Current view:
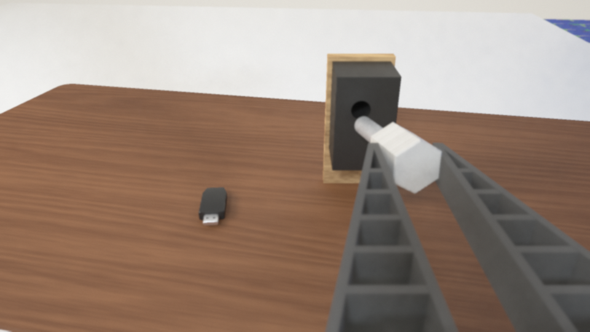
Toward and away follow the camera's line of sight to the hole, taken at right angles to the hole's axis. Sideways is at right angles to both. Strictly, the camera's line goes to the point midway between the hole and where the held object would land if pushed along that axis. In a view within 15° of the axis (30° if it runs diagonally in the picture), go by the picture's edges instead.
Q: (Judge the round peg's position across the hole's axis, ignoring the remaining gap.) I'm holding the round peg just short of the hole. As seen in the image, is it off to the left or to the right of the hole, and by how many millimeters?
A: To the left, 2 mm
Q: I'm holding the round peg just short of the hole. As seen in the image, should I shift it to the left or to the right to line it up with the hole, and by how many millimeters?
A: To the right, 2 mm
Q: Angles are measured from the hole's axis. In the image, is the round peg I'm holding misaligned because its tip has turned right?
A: No
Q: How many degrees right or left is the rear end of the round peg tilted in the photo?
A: 13.9° right.
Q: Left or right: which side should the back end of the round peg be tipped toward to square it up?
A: Left
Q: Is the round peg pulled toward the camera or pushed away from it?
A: pushed
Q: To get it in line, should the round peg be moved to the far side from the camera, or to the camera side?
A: To the camera side, 4 mm.
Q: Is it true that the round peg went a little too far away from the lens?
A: Yes
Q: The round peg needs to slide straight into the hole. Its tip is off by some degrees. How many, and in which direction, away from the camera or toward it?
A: 2.5 degrees, away from the camera.
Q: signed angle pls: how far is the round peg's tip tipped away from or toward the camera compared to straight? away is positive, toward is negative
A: +2.5°
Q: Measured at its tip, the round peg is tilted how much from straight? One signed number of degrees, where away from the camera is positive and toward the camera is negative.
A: +2.5°
